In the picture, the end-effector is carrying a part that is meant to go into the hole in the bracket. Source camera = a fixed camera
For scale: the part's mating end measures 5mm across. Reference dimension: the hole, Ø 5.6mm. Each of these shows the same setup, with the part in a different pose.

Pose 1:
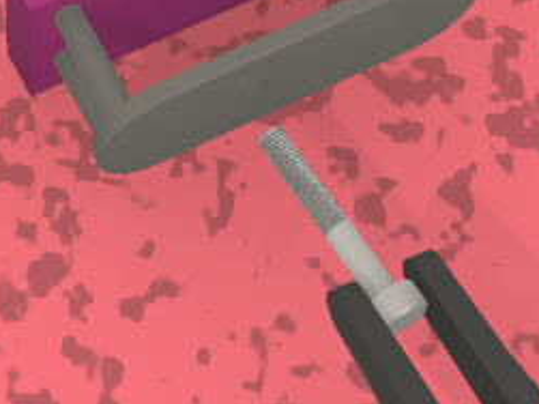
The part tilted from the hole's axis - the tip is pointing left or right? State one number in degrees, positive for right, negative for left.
-5
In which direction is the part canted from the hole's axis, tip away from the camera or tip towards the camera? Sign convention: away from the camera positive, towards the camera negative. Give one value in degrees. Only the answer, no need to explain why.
1
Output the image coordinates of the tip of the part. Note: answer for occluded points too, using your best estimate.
x=269, y=135
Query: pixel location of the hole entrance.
x=254, y=88
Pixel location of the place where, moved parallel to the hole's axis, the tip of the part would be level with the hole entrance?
x=244, y=92
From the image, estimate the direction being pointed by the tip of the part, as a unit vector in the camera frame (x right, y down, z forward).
[-0.50, -0.74, 0.44]
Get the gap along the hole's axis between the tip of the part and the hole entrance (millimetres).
8.6 mm

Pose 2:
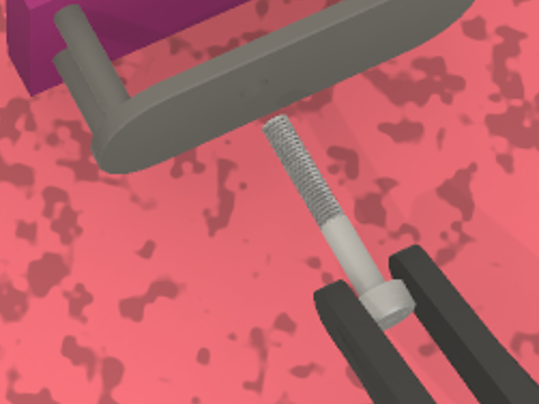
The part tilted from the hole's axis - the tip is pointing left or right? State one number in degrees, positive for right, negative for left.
0
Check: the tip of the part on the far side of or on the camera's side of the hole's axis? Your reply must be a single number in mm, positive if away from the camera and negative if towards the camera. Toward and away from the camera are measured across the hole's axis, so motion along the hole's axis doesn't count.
0.0
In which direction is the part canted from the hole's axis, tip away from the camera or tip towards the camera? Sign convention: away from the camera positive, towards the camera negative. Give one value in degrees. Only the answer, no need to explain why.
0
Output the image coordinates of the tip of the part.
x=274, y=122
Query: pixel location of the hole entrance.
x=254, y=88
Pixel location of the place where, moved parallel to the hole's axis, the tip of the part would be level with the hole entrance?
x=254, y=88
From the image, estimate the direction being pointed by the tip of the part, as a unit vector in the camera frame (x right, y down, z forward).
[-0.43, -0.80, 0.42]
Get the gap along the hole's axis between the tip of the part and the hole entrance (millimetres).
7.0 mm

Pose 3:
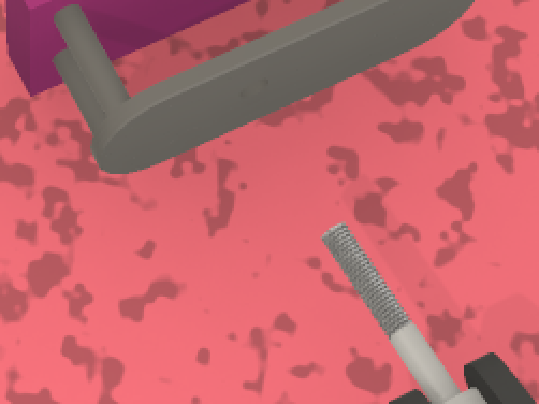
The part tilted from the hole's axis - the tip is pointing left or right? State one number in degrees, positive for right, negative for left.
-4
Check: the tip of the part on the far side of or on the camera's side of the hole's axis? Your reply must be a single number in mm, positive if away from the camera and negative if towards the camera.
2.3
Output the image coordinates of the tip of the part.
x=333, y=230
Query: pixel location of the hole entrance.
x=254, y=88
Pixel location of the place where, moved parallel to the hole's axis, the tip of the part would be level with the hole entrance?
x=252, y=94
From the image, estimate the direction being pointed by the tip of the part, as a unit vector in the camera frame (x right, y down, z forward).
[-0.49, -0.77, 0.41]
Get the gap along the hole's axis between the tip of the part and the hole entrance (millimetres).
27.4 mm

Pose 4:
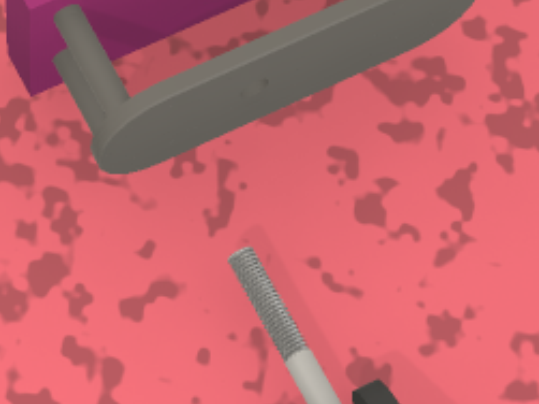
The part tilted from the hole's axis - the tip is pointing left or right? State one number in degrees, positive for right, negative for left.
0
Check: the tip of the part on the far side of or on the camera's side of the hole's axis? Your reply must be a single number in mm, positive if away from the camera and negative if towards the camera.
9.1
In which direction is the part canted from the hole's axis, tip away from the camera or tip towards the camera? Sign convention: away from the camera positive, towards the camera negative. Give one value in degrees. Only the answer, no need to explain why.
0
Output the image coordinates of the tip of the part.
x=239, y=253
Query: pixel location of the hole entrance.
x=254, y=88
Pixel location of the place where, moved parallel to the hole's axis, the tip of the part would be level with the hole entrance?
x=181, y=150
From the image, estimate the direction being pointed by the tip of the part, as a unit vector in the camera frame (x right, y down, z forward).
[-0.43, -0.80, 0.42]
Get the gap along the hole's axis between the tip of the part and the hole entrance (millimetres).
21.0 mm

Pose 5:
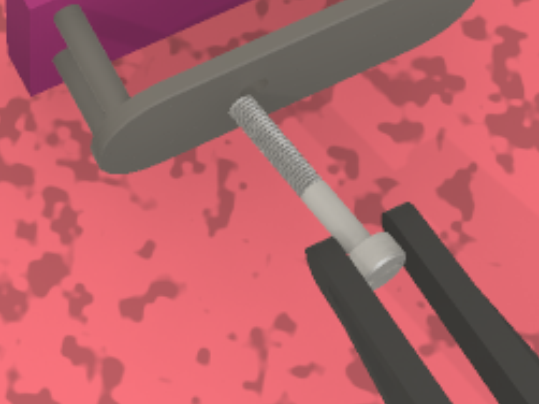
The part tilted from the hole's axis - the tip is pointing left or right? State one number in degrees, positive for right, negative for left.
-9
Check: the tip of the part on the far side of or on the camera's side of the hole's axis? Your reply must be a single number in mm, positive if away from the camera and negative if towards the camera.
0.2
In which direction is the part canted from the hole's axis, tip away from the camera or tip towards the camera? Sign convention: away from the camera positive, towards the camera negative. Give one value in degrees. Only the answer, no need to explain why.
4
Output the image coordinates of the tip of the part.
x=240, y=104
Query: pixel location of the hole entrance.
x=254, y=88
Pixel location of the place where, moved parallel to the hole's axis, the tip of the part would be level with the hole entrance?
x=236, y=99
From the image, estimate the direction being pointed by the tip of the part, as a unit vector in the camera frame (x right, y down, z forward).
[-0.55, -0.68, 0.49]
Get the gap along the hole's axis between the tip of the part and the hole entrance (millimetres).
1.2 mm

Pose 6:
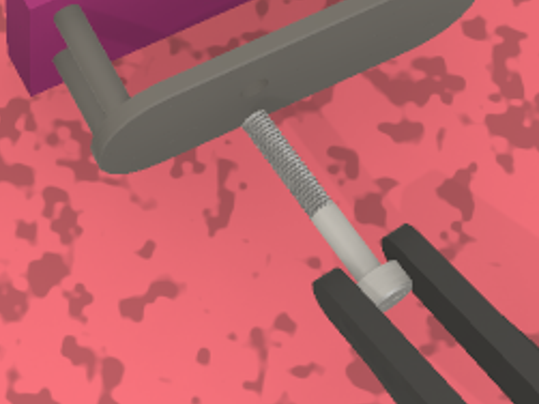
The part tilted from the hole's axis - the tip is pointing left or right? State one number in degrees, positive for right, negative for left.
-6
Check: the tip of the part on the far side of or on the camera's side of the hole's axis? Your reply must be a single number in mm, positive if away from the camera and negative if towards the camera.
1.9
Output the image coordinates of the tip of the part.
x=253, y=118
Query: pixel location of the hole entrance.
x=254, y=88
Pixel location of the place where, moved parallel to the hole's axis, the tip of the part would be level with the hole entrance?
x=242, y=100
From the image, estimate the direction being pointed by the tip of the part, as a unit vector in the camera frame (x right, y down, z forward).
[-0.53, -0.75, 0.39]
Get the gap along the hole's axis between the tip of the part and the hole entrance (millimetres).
3.8 mm

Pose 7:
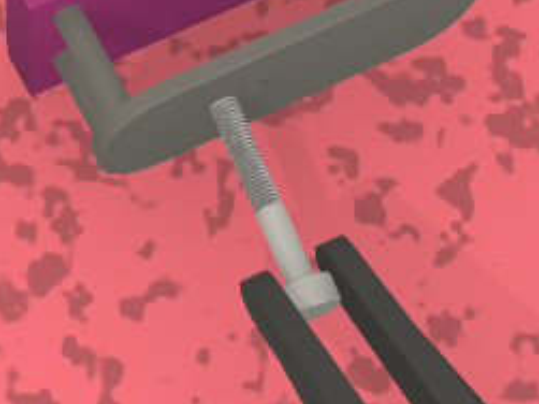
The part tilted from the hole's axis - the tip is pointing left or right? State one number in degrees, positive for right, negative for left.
6
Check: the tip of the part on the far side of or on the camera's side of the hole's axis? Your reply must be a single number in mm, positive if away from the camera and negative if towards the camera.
-2.6
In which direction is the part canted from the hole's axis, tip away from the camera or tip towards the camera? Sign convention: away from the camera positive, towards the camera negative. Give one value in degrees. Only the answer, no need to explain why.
-1
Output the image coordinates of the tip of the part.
x=222, y=103
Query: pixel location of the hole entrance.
x=254, y=88
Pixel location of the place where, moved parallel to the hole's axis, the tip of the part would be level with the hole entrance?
x=221, y=101
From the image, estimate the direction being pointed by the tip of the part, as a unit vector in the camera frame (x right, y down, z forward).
[-0.35, -0.86, 0.39]
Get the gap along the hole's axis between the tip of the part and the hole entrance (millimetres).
0.4 mm

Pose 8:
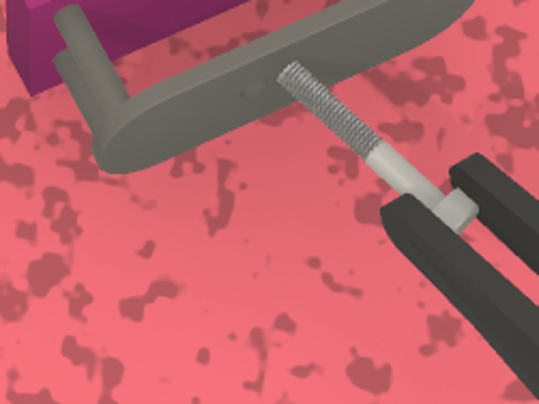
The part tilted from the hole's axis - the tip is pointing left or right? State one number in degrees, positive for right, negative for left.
-16
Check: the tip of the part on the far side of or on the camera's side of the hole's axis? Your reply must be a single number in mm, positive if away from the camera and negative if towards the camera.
-2.9
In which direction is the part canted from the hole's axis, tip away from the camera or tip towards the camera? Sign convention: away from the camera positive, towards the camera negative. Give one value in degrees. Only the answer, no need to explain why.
-7
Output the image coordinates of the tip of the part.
x=286, y=70
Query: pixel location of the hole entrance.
x=254, y=88
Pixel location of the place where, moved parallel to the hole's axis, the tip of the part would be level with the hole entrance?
x=283, y=64
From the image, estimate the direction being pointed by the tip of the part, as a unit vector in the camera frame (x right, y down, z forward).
[-0.68, -0.66, 0.32]
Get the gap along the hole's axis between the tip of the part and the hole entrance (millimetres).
1.3 mm
